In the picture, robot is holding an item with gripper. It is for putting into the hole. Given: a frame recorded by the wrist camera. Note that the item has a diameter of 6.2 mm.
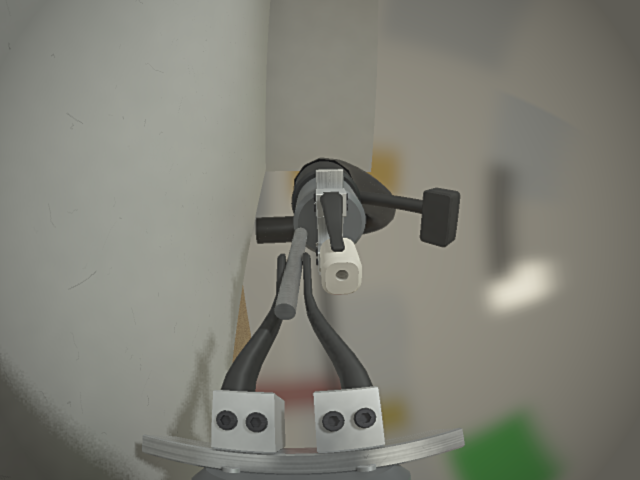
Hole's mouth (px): (341, 275)
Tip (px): (300, 233)
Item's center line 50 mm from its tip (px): (288, 295)
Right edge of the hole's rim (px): (348, 274)
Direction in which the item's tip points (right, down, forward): [0.01, -0.40, 0.91]
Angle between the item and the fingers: 27 degrees
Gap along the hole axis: 0.9 mm
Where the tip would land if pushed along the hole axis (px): (300, 233)
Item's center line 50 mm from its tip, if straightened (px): (294, 295)
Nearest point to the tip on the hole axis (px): (342, 276)
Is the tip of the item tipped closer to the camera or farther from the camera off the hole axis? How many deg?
0 degrees
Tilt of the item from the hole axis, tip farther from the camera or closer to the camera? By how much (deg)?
0 degrees
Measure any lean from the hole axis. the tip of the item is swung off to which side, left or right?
right
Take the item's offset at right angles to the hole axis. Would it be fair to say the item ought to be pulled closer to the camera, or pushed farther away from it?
pushed
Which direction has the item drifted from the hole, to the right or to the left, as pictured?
It has drifted to the left.
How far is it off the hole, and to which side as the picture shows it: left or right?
18.9 mm to the left
